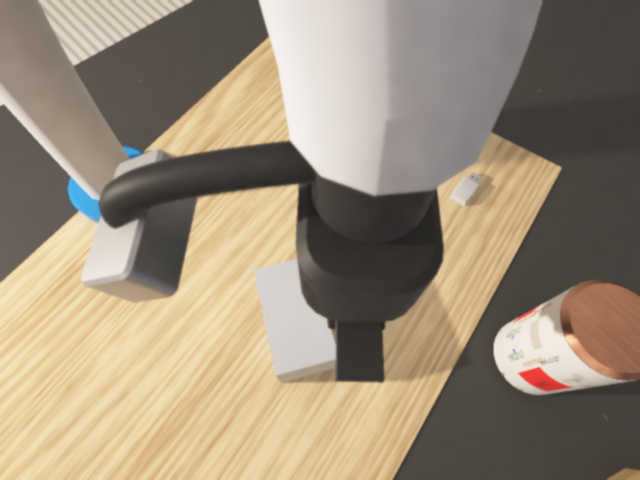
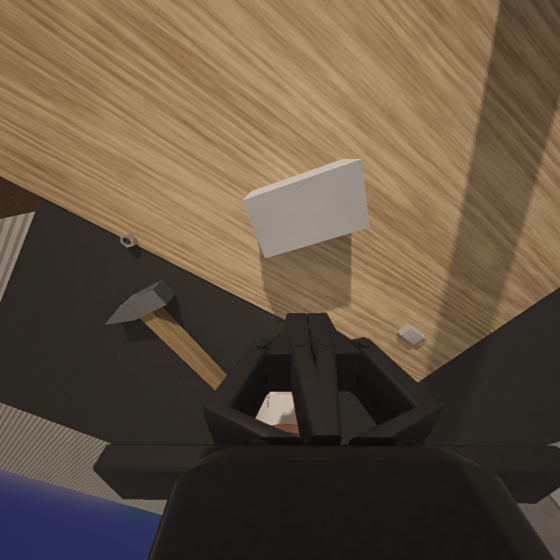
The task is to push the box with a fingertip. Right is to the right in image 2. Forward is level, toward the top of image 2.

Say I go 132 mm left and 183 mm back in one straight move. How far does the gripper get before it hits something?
All the way
